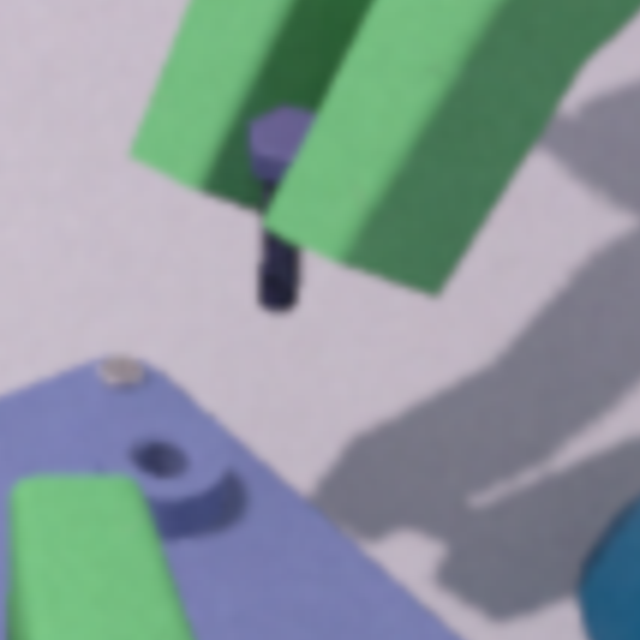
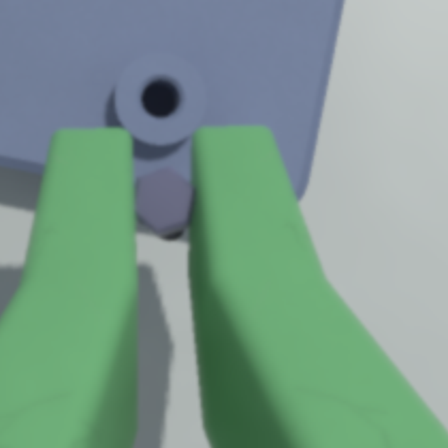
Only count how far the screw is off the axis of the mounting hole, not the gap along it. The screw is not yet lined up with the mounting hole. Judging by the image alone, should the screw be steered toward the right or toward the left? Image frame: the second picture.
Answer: Toward the left
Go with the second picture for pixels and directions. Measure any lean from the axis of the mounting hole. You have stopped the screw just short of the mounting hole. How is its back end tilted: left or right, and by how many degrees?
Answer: Left, 5°
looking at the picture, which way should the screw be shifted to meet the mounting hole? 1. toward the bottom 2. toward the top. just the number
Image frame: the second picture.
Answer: 2
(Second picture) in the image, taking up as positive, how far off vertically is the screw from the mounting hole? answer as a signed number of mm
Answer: -16 mm
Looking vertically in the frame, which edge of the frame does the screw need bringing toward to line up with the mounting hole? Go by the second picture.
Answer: The top edge
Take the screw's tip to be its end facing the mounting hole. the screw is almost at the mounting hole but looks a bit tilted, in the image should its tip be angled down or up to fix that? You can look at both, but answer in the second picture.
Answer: its tip should be angled up.
